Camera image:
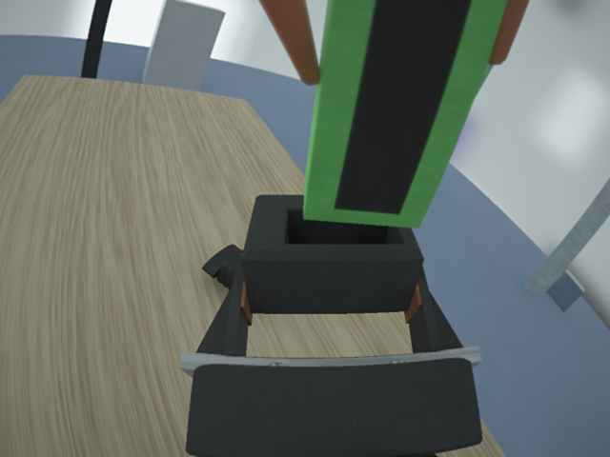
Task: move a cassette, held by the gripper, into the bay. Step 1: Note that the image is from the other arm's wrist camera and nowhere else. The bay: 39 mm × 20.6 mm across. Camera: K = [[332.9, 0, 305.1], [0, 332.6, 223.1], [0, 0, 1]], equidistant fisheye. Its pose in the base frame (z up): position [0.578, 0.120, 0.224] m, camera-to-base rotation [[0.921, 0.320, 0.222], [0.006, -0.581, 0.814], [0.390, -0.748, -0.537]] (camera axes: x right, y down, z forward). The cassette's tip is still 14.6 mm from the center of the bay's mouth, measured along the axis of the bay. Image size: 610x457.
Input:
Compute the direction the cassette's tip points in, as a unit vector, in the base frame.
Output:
[0.29, 0.19, -0.94]
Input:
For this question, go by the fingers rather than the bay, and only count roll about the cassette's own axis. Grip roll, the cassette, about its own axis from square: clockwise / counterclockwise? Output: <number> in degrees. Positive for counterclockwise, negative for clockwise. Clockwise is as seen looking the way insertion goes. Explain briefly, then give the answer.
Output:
Across its tip, its midline runs from (303, 201) to (413, 210)
Square in the fingers, that would run from (303, 203) to (412, 208)
So it's rolled about 3° clockwise
So: -3
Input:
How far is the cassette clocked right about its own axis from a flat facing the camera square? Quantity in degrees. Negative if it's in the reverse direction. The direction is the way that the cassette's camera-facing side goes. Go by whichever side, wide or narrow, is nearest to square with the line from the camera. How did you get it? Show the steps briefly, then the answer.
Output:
Across its tip, its midline runs from (303, 201) to (413, 210)
Square to the camera, that would run from (306, 190) to (414, 222)
So it's rolled about 17° right
So: +17
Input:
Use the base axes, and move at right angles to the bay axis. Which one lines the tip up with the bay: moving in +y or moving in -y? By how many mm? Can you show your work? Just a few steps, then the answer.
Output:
Move right ≈ -5.1 mm, along [0.91, -0.16, 0.39]
Move away from the camera ≈ 10.3 mm, along [0.15, 0.99, 0.06]
y: -5.1 × -0.16 + 10.3 × 0.99 = 11.0 mm
So: +y, 11.0 mm
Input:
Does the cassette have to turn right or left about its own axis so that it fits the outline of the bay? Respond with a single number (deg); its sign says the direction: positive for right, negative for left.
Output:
0
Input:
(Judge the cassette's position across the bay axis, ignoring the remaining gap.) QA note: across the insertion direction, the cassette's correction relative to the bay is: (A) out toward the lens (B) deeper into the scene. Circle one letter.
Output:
B
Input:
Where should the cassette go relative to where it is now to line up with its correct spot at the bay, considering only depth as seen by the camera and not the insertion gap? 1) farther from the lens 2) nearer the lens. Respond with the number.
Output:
1
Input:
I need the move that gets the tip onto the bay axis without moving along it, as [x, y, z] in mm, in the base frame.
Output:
[-3.1, 11.0, -1.4]
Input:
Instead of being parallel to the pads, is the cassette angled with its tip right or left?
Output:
left
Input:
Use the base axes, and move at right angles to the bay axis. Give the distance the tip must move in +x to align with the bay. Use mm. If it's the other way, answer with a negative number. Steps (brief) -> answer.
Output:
Move right ≈ -5.1 mm, along [0.91, -0.16, 0.39]
Move away from the camera ≈ 10.3 mm, along [0.15, 0.99, 0.06]
x: -5.1 × 0.91 + 10.3 × 0.15 = -3.1 mm
So: -3.1
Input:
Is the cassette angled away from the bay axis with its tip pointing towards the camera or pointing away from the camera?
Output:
away
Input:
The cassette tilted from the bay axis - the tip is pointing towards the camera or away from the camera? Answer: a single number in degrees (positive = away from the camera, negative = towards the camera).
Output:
+10
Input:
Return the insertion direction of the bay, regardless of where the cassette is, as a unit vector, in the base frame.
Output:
[0.39, -0.01, -0.92]
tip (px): (360, 206)
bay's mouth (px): (342, 224)
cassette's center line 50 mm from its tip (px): (404, 37)
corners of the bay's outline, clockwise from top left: (287, 208), (391, 208), (403, 242), (284, 243)
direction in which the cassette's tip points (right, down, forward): [-0.10, 0.69, 0.72]
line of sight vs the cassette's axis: 49 degrees
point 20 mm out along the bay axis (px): (346, 172)
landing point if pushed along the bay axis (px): (356, 244)
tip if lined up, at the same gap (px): (345, 187)
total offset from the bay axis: 11.5 mm
